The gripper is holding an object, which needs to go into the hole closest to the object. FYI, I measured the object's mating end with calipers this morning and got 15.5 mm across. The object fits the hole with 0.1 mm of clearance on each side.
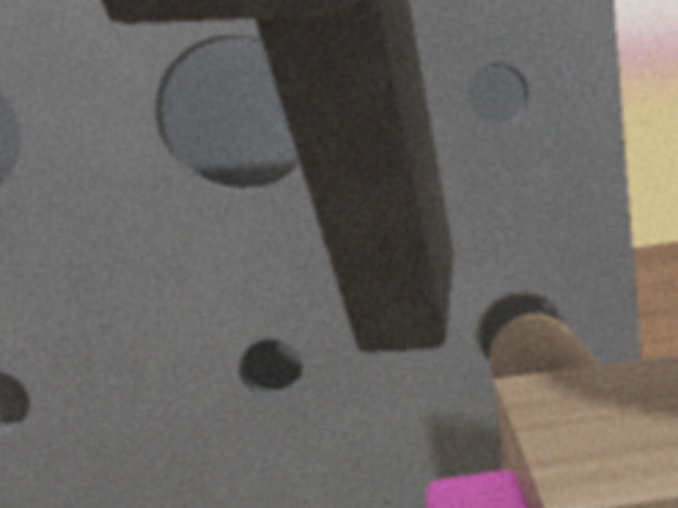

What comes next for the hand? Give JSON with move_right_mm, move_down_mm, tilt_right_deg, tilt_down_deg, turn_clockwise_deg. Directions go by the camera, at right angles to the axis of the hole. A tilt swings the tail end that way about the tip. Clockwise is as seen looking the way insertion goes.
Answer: {"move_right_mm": 0.0, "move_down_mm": 0.0, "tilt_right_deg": 0, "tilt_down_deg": 0, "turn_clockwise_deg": 0}

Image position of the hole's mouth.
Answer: (521, 337)

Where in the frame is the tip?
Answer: (533, 357)

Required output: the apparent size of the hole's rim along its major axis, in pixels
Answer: 83

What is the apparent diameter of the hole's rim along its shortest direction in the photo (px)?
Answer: 80

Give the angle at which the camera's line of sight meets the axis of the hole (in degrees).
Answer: 14

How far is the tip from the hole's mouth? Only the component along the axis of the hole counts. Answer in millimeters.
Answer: Hard to tell when looking along the axis: about 4 to 23 mm. A side view would settle it.

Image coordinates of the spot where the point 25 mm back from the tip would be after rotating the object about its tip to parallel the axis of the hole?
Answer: (557, 395)

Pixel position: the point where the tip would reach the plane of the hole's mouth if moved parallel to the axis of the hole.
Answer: (521, 337)
